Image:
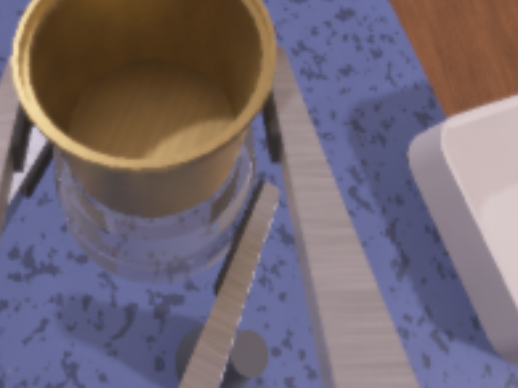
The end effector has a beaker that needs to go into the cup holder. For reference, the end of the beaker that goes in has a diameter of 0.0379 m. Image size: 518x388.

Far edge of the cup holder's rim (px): (147, 61)
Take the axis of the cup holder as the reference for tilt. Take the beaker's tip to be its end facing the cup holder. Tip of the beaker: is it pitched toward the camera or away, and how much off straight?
Toward, 3°
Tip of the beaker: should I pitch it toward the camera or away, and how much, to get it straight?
Away, 3°
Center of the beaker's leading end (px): (152, 131)
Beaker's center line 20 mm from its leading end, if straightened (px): (148, 86)
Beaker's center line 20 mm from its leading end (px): (147, 82)
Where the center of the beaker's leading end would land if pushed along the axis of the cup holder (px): (155, 167)
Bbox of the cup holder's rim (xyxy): [65, 60, 240, 226]
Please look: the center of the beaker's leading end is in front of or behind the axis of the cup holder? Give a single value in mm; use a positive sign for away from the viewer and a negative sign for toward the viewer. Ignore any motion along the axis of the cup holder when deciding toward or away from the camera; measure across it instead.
-7.4
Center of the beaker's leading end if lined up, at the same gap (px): (150, 100)
